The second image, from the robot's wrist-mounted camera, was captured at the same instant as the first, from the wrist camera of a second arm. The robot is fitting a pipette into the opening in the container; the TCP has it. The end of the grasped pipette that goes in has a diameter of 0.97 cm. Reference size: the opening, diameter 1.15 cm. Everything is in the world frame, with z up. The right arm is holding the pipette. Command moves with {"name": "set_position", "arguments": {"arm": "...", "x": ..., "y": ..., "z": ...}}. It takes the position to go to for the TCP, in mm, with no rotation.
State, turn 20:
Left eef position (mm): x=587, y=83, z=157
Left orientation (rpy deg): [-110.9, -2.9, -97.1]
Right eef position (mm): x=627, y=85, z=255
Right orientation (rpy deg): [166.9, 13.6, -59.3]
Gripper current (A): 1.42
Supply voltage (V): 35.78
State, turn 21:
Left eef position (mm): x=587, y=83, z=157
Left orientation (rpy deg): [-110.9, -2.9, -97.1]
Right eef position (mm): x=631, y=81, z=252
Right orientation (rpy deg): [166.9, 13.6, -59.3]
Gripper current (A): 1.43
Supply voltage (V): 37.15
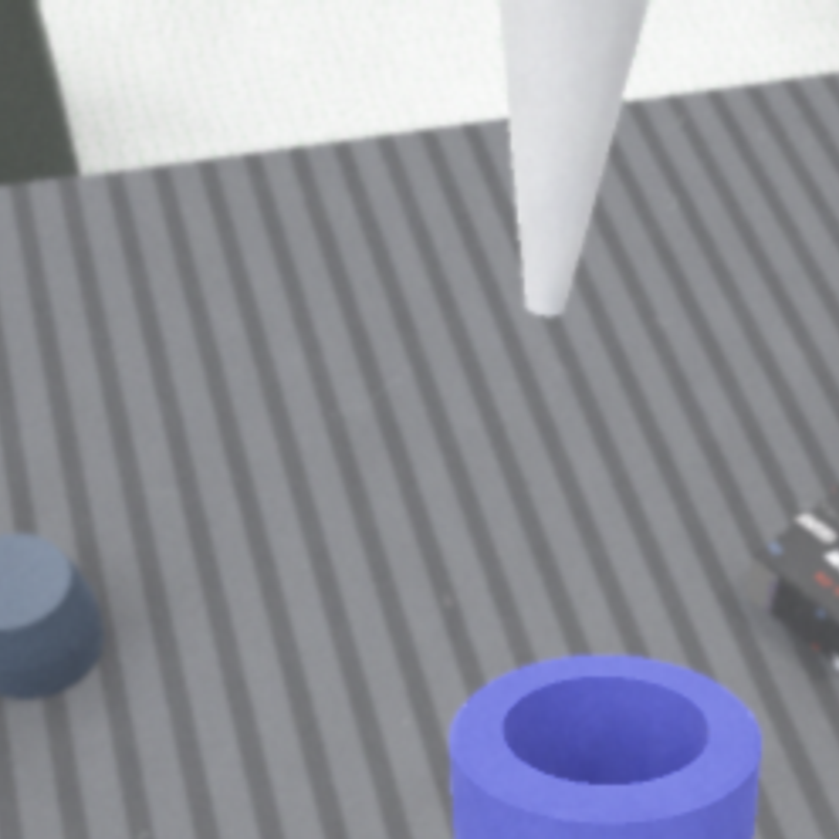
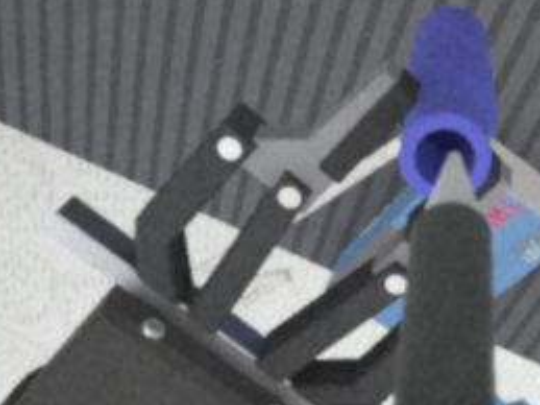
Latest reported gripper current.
1.43 A
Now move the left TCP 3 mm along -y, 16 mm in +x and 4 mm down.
{"name": "set_position", "arguments": {"arm": "left", "x": 603, "y": 80, "z": 153}}
